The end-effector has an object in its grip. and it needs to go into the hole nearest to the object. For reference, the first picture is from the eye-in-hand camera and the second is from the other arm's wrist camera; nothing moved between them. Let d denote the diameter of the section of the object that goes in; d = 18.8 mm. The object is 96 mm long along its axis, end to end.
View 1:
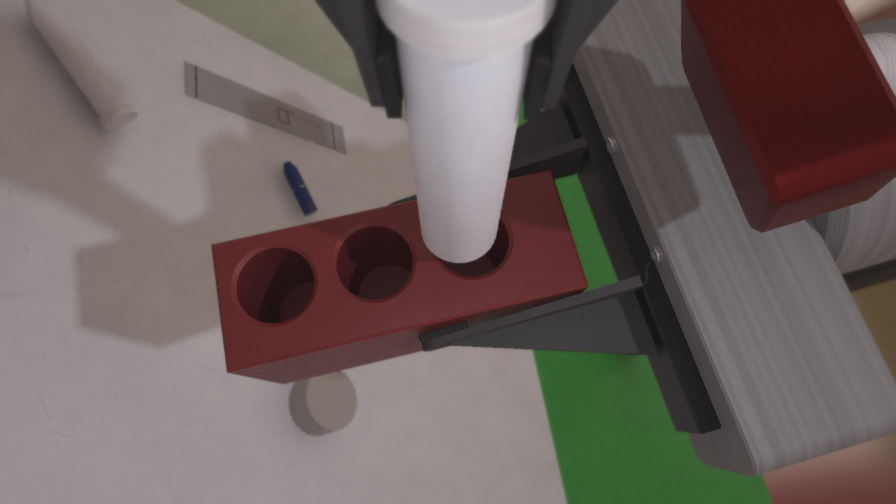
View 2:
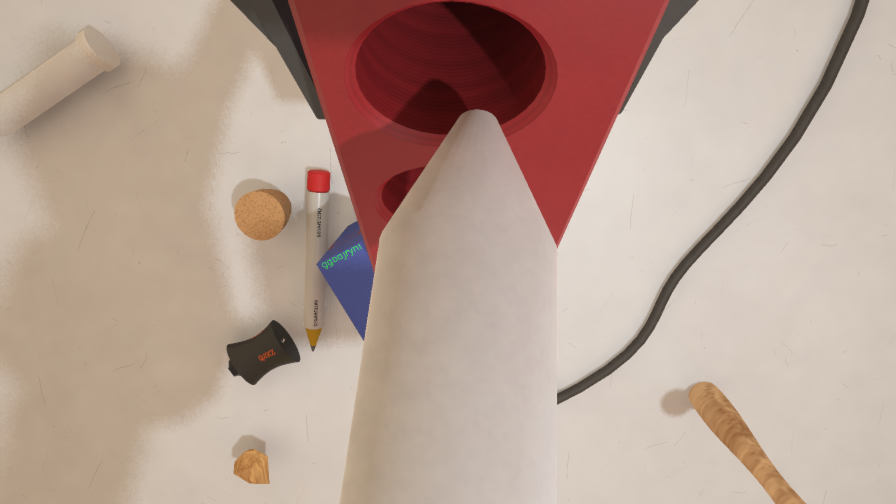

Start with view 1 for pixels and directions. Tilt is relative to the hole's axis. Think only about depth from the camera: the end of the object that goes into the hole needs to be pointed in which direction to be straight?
Away from the camera
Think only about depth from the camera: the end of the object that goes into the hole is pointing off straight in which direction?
Toward the camera
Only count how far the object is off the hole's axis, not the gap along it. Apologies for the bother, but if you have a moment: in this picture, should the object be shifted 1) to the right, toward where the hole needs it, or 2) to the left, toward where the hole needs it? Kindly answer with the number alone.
1
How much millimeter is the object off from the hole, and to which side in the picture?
3.1 mm to the left
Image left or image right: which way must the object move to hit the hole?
Image right
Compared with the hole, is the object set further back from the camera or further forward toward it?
Further forward
